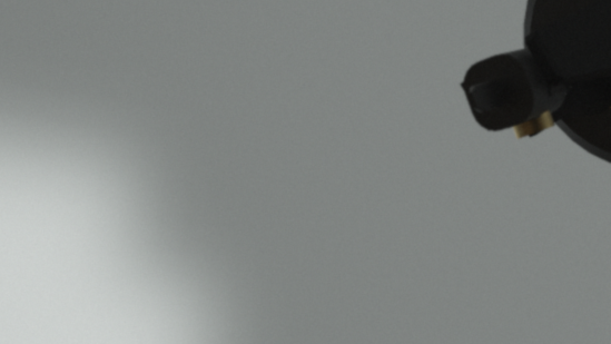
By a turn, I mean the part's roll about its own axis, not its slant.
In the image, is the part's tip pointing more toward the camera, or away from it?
toward
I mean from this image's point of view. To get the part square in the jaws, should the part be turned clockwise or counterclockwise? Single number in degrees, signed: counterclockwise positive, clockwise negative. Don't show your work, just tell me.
13
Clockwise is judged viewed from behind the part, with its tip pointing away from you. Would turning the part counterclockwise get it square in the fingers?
no
